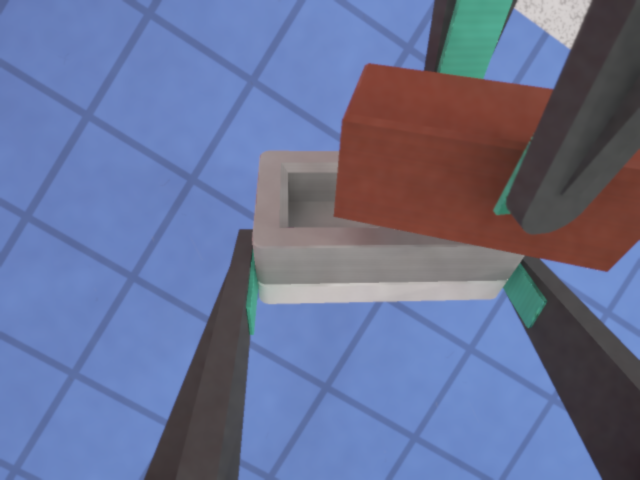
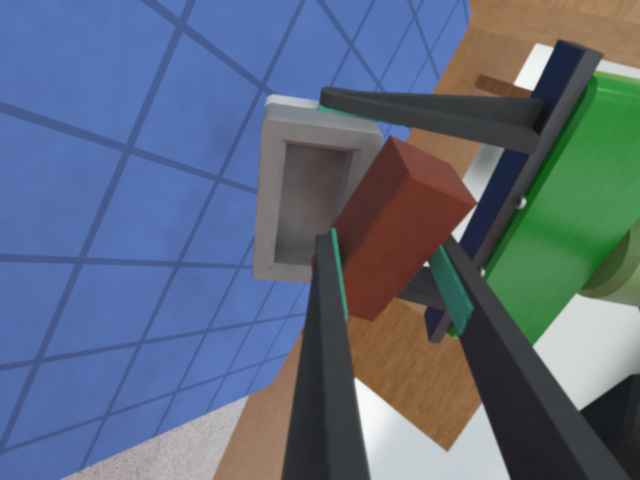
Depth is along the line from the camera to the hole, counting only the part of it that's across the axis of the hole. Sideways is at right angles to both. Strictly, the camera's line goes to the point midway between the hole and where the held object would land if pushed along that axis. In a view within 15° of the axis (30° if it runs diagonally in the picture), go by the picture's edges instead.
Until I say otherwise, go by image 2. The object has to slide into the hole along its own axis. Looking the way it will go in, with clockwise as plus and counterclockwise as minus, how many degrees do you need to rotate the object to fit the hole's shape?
-18°
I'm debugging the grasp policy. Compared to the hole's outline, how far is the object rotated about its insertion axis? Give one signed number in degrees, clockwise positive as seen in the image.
18°
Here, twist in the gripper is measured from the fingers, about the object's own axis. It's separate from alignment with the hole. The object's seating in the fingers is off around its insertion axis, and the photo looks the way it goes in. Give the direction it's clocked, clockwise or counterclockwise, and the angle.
clockwise, 25°
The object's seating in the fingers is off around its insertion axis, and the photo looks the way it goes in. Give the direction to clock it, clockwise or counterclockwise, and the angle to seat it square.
counterclockwise, 25°
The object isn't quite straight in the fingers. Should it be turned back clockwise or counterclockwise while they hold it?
It should be turned back counterclockwise, 25 degrees.
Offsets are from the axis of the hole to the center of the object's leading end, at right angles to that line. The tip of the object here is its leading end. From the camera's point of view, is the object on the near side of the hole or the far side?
The near side.
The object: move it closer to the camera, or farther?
Farther
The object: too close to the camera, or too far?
Too close
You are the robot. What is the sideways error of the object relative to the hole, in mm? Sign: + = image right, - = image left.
+21.9 mm
